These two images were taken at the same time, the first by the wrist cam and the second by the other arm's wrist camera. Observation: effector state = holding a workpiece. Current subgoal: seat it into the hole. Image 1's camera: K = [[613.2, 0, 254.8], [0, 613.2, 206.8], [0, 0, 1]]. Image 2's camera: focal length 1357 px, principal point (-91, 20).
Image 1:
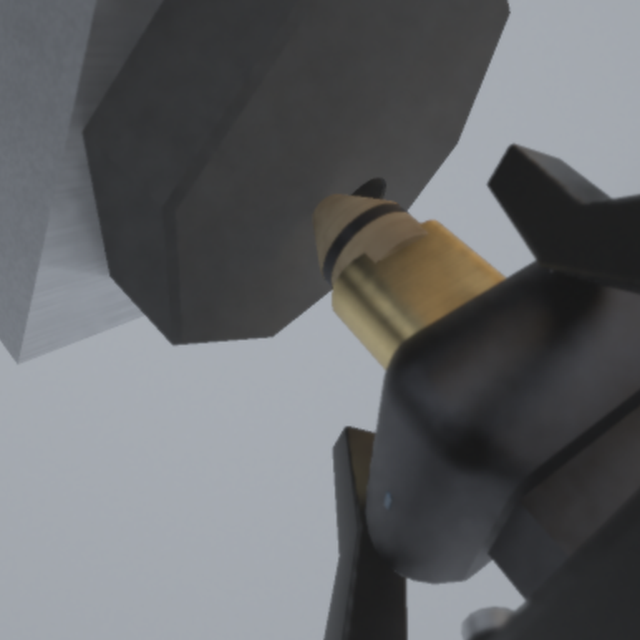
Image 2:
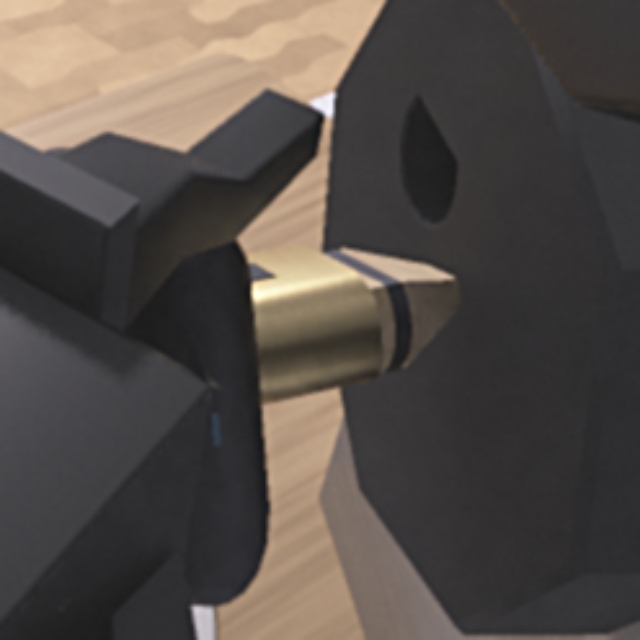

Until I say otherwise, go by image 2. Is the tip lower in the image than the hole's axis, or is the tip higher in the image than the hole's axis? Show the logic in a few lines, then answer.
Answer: Tip at (443, 287), hole at (427, 159)
Gap along the axis ≈ 2.9 mm
Pushed straight in, it lands at (461, 287)
Its miss has a component of 128.1 px toward the bottom of the picture
Scale that way ≈ 6.34 px/mm
Offset = 128.1 / 6.34 = 20.2 mm
So: Lower

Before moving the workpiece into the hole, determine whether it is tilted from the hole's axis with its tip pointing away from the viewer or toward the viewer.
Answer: Away

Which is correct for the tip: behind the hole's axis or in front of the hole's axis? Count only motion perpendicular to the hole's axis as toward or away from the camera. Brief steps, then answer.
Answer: Image 2: tip at (443, 287), hole at (427, 159)
Image 1: tip at (328, 210), hole at (355, 215)
Let g be the gap along the axis, d the offset away from image 2's camera, and s the offset downward in image 2
s ≈ 20.2 mm
In image 2 it looks -1.8 mm out along the axis: 0.92 g + 0.4 d - 0.02 s = -1.8
In image 1 it looks 2.5 mm across the axis (down is positive): -0.93 d - 0.35 s = 2.5
Solving: g = 3.0 mm, d = -10.3 mm
So: In front

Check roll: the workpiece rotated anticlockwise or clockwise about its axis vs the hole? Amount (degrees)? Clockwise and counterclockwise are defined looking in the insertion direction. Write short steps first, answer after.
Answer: Across its tip, its midline runs from (441, 266) to (444, 307)
Matched to the hole, that would run from (447, 271) to (438, 302)
So it's rolled about 26° anticlockwise
So: 26 degrees anticlockwise

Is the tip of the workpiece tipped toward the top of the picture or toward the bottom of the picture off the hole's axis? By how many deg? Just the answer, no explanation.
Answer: 10 degrees up

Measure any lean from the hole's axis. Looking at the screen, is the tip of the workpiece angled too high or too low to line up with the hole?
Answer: Too high
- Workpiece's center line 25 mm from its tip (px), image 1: (409, 288)
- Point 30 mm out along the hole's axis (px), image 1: (457, 293)
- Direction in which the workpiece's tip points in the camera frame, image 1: [-0.51, -0.57, 0.64]
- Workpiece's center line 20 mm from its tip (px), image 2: (327, 311)
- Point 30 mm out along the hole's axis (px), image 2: (246, 157)
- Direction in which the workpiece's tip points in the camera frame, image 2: [0.96, -0.14, 0.22]
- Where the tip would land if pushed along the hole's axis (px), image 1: (318, 202)
